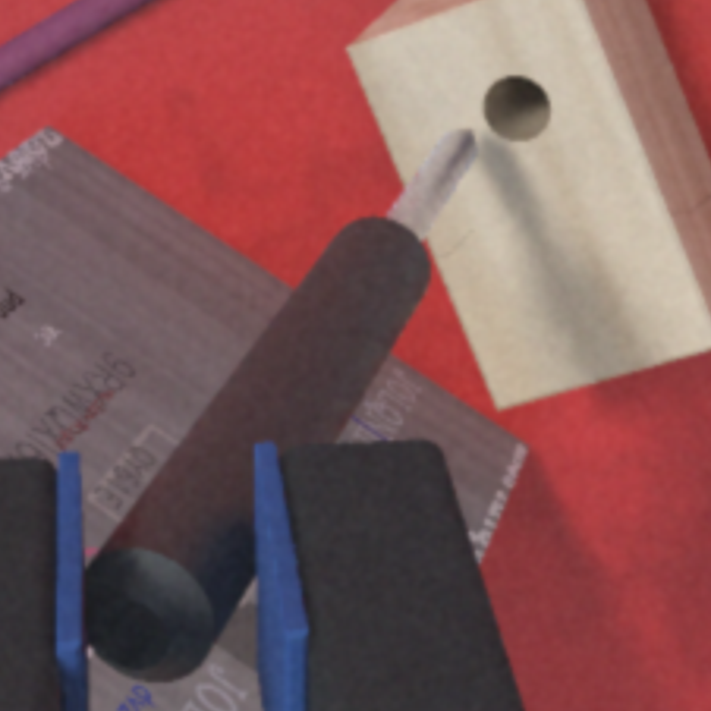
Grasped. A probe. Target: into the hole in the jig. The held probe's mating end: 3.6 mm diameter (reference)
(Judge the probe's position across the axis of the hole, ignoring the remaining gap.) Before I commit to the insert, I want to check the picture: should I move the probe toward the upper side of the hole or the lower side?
Move it toward the upper side in the picture.

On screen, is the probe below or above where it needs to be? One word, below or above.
below

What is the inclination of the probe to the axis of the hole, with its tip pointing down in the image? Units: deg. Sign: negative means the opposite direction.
-2

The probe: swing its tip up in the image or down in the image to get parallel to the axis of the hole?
down

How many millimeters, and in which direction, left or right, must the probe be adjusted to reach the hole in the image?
3.7 mm, right

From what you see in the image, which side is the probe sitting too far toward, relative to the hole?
The left

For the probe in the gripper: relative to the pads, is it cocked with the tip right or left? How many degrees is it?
22° right

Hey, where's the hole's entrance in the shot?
[516, 108]

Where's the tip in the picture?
[470, 130]

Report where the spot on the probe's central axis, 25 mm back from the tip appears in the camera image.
[407, 224]

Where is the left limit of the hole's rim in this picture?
[482, 105]

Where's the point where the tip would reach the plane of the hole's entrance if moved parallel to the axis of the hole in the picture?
[476, 121]

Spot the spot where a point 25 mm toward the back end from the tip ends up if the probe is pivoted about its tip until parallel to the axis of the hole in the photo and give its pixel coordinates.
[409, 212]
